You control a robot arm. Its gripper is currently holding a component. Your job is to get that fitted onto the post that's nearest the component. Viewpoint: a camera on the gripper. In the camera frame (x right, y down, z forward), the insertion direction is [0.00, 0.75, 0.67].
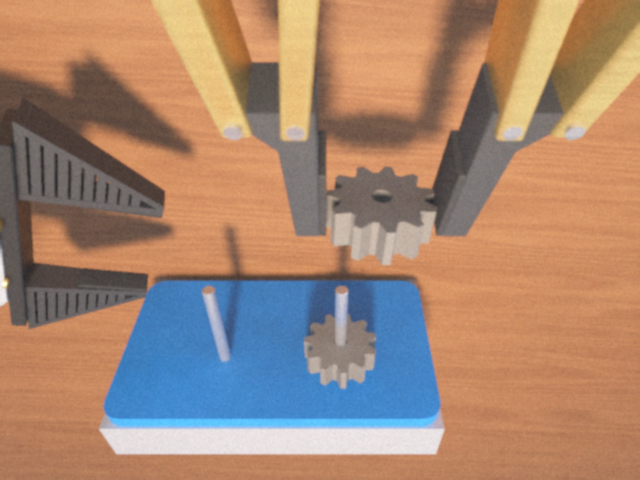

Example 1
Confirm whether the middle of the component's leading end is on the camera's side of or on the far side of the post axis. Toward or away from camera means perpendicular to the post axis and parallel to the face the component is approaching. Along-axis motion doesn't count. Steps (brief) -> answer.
Leading end at [377, 227], post at [341, 290]
Gap along the axis ≈ 52.2 mm
Pushed straight on, it lands at [369, 318]
Its miss has a component of 26.5 px towards the camera
Scale that way ≈ 1.67 px/mm
Offset = 26.5 / 1.67 = 15.9 mm
Answer: camera's side

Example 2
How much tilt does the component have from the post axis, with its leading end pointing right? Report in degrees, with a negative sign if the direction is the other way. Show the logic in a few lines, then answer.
Leading end at [377, 227]
10 mm back along its center line: [380, 206]
If it were straight, that would be at [379, 206]
The difference has a component of 1.0 px right
At about 2.85 px/mm, that's 1.0 / 2.85 = 0.4 mm
Its back end leans asin(0.4 / 10) = 2° that way, so its leading end points left
Answer: -2

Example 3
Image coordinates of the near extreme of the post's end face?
[341, 294]

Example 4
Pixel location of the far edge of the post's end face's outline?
[342, 285]

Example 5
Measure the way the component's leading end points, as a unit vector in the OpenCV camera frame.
[-0.03, 0.73, 0.68]

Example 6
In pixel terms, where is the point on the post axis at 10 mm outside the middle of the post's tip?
[342, 275]
